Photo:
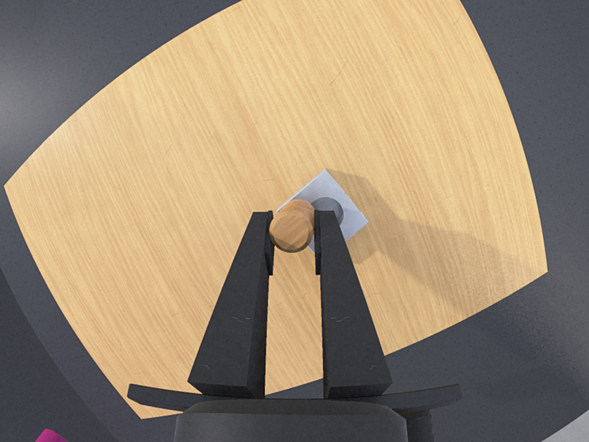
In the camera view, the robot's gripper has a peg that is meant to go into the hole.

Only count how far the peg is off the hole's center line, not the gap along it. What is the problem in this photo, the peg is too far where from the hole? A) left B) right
A

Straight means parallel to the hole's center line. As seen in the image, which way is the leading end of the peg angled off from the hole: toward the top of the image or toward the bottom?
bottom

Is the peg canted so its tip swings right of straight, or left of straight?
Right

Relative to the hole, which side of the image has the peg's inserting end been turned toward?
Right

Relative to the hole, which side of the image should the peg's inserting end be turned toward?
Left
